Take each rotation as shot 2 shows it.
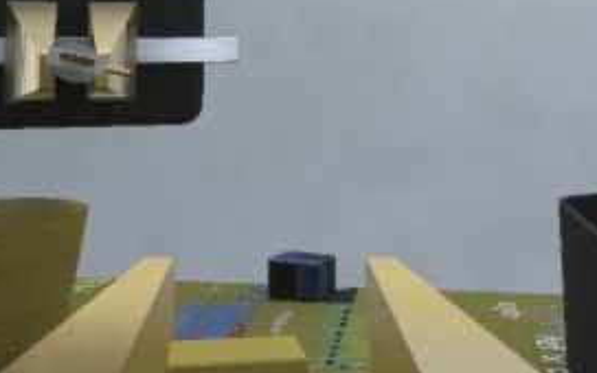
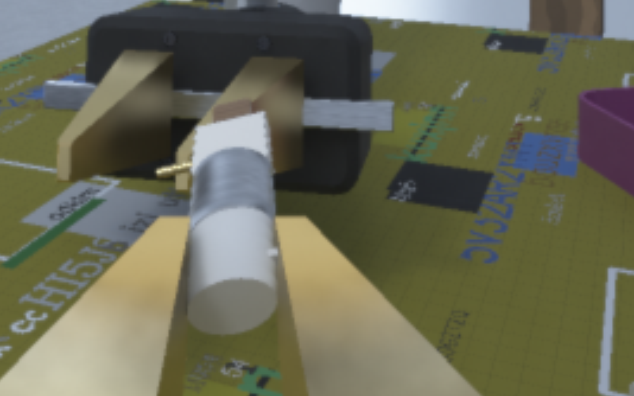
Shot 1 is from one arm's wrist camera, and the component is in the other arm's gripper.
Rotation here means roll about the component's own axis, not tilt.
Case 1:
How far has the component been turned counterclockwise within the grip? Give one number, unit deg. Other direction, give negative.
14

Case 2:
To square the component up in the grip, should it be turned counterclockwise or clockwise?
Clockwise
